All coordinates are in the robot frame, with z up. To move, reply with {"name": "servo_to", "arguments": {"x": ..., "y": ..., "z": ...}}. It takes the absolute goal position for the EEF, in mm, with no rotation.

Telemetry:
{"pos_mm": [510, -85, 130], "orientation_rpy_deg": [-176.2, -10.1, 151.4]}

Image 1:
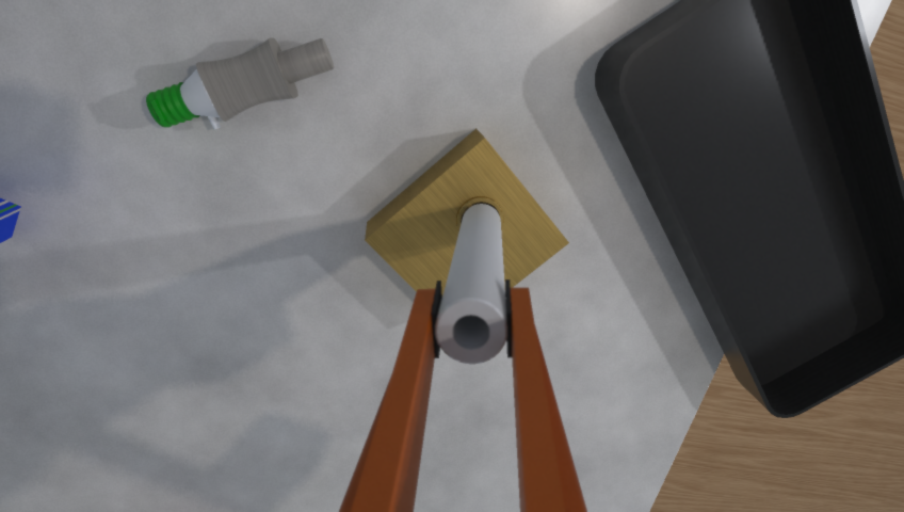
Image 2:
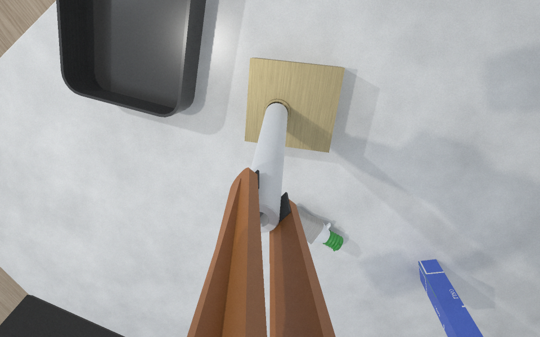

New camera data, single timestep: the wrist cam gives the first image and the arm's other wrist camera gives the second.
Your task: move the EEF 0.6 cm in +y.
{"name": "servo_to", "arguments": {"x": 510, "y": -79, "z": 130}}
